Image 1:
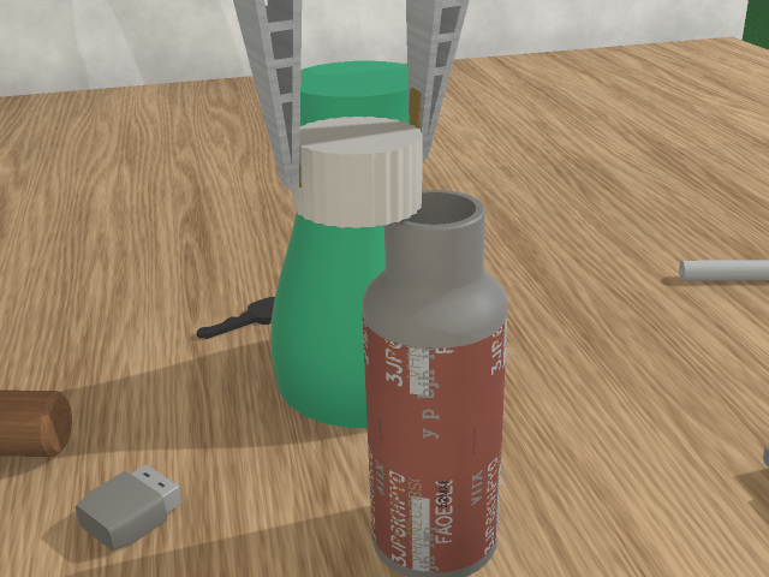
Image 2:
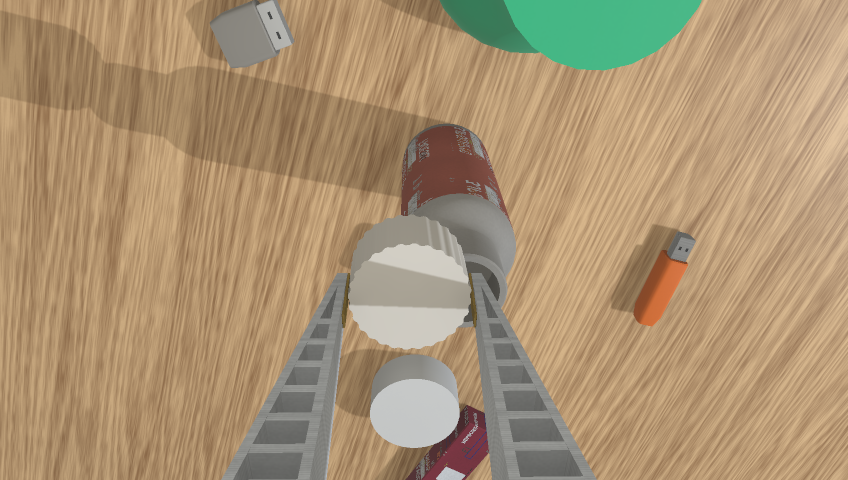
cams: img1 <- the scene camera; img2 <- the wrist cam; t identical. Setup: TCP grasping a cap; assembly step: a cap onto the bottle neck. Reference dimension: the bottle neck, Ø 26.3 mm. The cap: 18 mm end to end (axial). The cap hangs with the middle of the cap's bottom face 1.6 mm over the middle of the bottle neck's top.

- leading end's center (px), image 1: (357, 203)
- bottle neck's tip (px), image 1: (434, 207)
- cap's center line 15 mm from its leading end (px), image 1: (356, 147)
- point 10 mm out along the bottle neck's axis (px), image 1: (434, 171)
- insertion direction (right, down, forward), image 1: [0.03, 0.88, 0.47]
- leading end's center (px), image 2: (408, 266)
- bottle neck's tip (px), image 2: (464, 292)
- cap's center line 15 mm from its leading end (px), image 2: (409, 292)
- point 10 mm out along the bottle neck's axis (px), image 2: (467, 310)
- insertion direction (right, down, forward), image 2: [-0.03, -0.45, 0.89]
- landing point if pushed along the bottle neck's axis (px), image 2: (408, 263)
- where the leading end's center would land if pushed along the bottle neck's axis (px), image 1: (358, 209)

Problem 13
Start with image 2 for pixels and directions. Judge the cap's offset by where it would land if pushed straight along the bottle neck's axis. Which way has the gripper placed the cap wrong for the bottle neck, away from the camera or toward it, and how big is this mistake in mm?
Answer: Toward the camera, 12 mm.

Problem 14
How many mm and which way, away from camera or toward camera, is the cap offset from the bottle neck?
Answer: 12 mm toward the camera.

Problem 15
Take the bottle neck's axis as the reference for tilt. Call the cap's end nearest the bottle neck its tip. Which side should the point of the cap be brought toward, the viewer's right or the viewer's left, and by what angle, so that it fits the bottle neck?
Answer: The viewer's right, 2°

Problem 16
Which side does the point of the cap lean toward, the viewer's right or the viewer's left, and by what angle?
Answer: The viewer's left, 2°

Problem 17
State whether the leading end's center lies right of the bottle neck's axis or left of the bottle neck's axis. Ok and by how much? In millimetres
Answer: left, 16 mm

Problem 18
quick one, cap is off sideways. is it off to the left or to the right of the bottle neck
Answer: to the left
